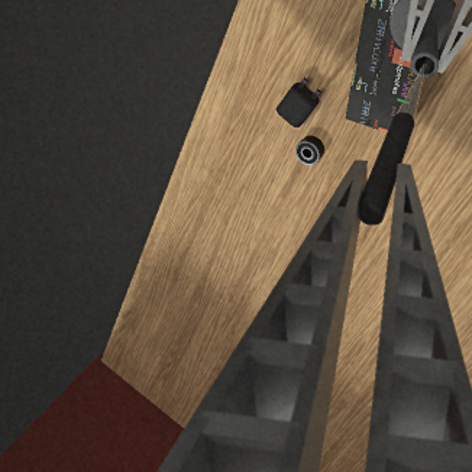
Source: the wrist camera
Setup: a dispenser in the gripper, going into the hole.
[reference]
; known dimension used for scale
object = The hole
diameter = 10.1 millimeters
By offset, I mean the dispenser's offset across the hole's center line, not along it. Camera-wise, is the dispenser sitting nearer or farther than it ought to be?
nearer
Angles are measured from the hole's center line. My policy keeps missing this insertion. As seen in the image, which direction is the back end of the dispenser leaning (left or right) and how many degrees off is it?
Left, 9 degrees
